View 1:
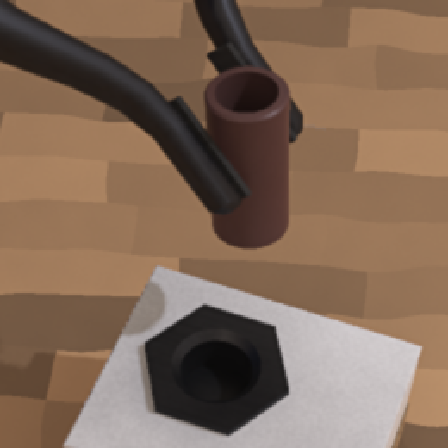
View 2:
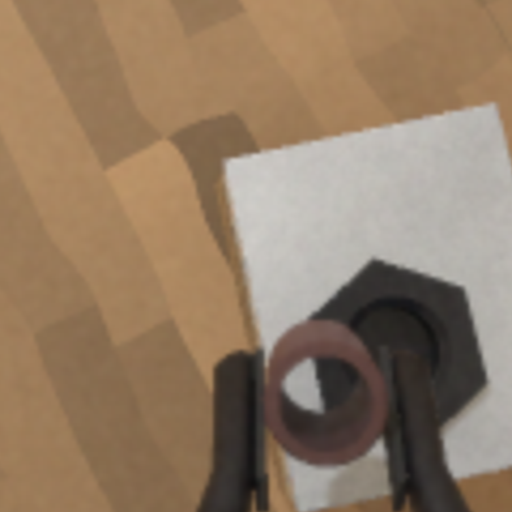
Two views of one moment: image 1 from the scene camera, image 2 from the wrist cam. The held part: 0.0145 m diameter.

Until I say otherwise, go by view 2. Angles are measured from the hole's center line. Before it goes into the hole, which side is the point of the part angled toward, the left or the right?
It's angled toward the right.
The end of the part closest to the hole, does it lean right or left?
It leans right.
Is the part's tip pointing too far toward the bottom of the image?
No
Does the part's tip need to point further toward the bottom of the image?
Yes
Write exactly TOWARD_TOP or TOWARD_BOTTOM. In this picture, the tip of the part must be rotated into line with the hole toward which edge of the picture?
TOWARD_BOTTOM
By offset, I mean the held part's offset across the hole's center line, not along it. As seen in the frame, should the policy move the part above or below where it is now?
Above
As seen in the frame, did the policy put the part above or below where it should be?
Below
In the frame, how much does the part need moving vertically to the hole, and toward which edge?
2.2 mm, toward the top edge
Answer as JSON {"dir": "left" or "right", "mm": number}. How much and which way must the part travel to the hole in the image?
{"dir": "right", "mm": 14.8}
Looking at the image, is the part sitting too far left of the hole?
Yes
